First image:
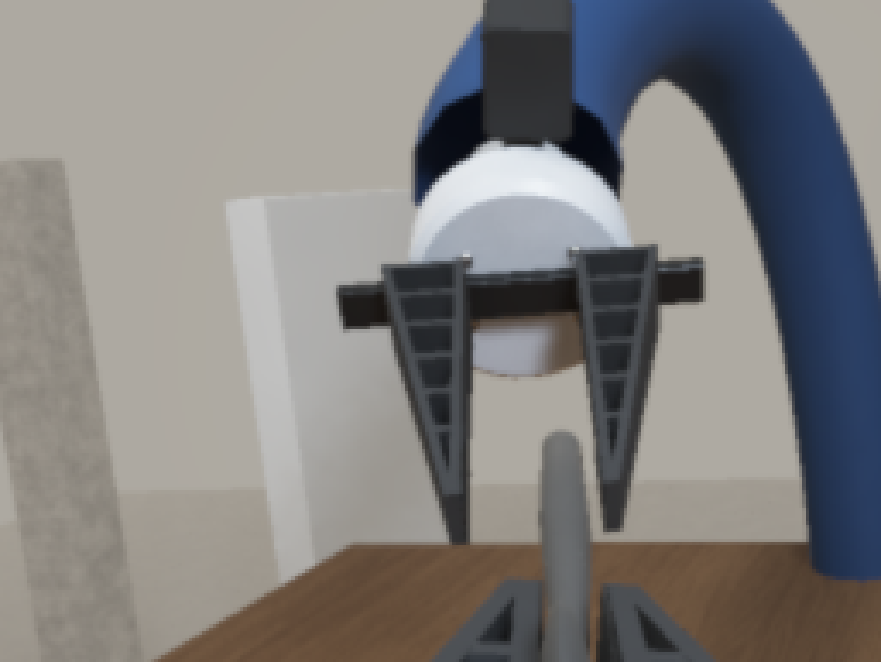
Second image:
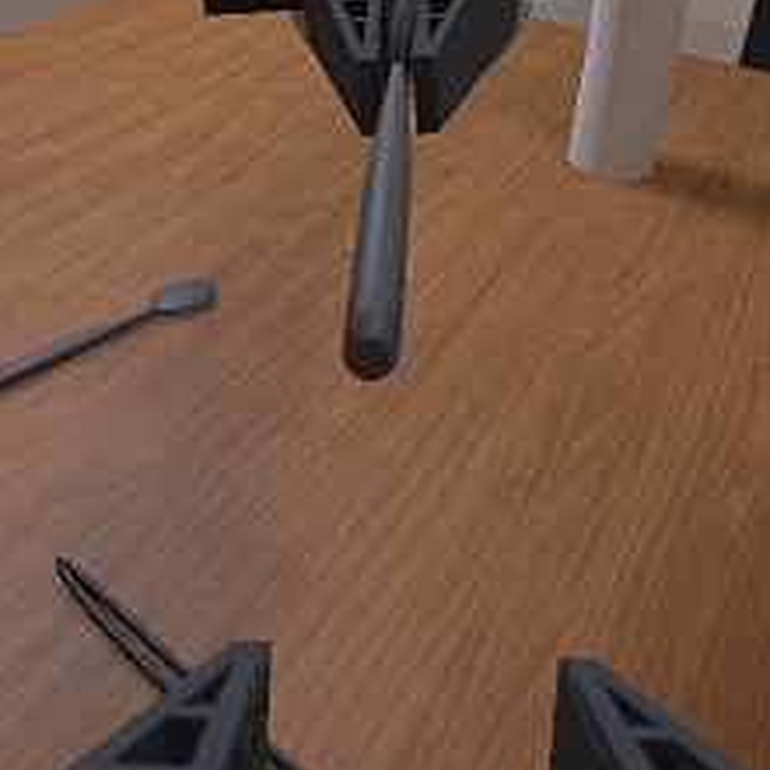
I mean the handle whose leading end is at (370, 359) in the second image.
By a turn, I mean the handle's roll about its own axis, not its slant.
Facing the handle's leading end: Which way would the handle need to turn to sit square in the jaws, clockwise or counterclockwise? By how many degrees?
counterclockwise, 9.9°

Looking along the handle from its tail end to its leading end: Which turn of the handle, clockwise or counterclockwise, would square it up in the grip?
clockwise

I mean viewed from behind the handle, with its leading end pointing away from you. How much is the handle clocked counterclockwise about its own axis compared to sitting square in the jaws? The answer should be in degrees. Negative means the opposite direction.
+9.9
